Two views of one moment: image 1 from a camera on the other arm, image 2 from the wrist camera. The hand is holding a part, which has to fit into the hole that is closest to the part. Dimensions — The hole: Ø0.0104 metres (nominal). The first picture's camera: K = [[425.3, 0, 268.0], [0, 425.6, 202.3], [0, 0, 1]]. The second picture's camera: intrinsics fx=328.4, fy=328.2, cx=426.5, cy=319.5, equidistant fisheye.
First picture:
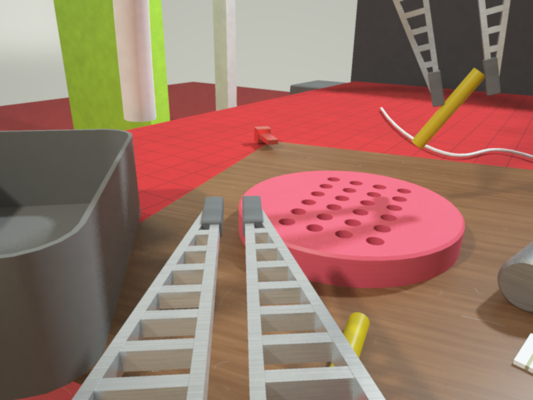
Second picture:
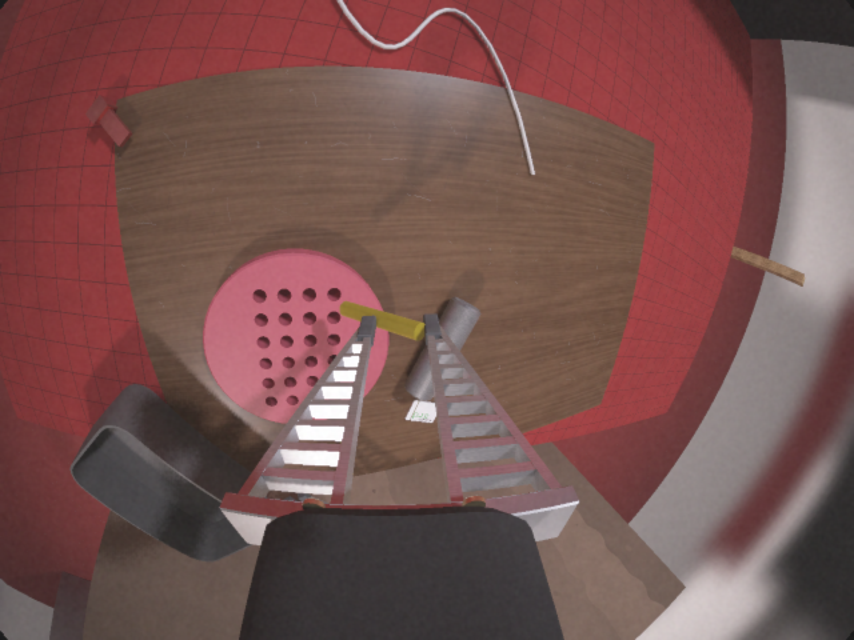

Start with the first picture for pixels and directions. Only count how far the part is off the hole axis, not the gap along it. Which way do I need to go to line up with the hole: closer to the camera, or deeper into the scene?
Closer to the camera.
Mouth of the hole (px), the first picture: (403, 191)
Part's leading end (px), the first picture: (417, 144)
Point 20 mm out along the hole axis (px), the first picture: (407, 165)
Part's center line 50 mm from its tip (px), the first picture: (469, 84)
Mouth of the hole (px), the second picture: (334, 294)
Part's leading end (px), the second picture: (345, 308)
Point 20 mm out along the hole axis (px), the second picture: (336, 304)
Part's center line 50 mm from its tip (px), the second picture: (405, 327)
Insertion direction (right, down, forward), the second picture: [-0.34, -0.39, 0.86]
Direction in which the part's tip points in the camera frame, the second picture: [-0.79, -0.22, 0.57]
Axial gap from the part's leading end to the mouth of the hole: 34.9 mm
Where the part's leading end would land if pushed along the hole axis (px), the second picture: (339, 291)
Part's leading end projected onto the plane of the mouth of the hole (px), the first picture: (410, 190)
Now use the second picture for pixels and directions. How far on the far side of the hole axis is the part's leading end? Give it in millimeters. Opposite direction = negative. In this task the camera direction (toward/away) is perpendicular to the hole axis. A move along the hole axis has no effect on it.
-1.2
